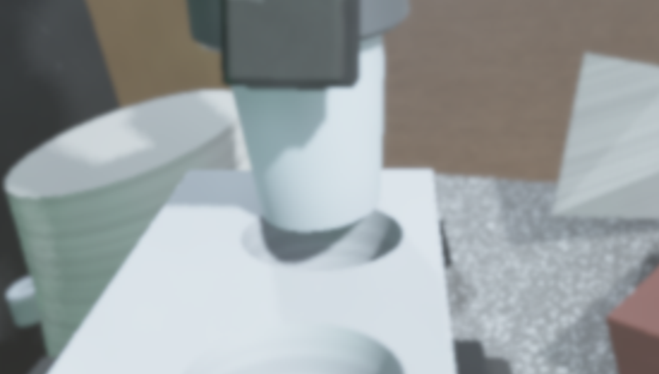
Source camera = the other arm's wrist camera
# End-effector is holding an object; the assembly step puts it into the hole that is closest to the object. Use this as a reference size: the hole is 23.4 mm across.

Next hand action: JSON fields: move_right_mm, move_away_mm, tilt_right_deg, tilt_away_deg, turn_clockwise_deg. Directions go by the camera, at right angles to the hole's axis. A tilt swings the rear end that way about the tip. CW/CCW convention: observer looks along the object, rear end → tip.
{"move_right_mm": 0.2, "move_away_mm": -8.9, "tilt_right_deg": 5, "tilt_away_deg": 3, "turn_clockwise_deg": 0}
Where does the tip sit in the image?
[321, 202]
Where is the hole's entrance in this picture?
[323, 233]
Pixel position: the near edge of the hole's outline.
[323, 270]
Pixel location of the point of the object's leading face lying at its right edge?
[380, 195]
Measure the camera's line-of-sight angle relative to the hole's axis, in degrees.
67
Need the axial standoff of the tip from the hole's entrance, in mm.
1.1
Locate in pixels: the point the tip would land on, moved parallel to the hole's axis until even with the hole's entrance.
[321, 209]
